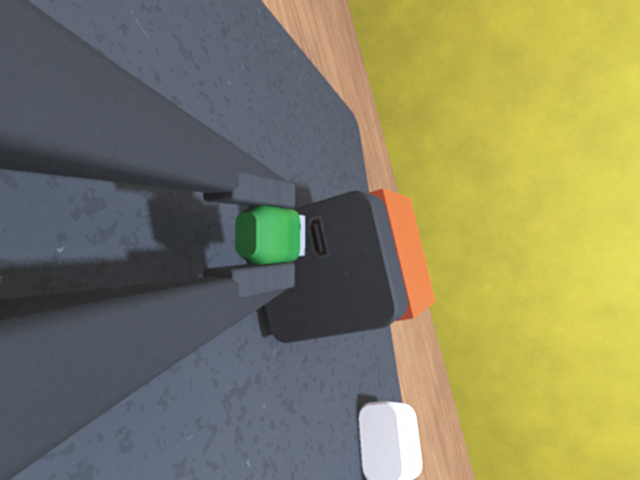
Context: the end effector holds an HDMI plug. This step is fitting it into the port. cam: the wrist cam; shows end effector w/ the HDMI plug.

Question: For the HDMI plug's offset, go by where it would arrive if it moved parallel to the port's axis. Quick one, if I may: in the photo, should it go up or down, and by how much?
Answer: Down, 0.7 mm

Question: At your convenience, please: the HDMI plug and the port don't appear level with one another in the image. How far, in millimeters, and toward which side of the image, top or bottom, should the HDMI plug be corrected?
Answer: Toward the bottom, 0.7 mm

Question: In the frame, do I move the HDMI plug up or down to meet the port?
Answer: down

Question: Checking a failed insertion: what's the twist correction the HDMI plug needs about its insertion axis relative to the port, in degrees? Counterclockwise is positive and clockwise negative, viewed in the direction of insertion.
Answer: 14°

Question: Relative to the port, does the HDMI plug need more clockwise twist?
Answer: No.
